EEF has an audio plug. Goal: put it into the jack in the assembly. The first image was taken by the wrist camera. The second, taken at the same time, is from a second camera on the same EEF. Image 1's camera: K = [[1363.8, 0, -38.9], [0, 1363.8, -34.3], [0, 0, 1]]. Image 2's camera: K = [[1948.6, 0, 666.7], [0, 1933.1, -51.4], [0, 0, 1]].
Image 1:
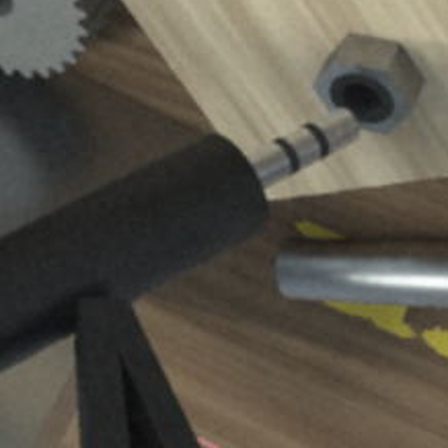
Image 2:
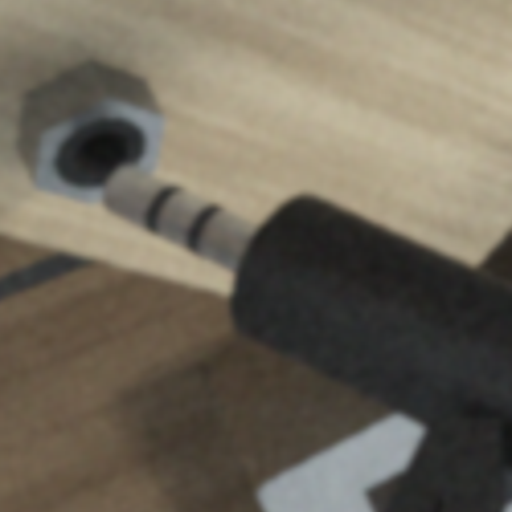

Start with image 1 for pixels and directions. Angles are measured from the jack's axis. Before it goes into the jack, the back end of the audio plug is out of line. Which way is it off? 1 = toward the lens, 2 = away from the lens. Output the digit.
2
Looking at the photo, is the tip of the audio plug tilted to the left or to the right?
To the right.
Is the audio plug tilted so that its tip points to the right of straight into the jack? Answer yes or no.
yes
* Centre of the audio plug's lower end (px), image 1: (351, 122)
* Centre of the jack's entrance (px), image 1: (361, 98)
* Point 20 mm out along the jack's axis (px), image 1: (290, 250)
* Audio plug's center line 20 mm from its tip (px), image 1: (179, 211)
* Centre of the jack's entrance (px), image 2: (100, 153)
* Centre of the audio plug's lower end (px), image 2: (115, 186)
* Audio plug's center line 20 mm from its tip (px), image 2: (356, 301)
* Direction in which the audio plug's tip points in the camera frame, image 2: [-0.87, -0.32, 0.38]
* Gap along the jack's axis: 3 mm
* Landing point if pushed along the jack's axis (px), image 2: (99, 153)
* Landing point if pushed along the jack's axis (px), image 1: (362, 98)
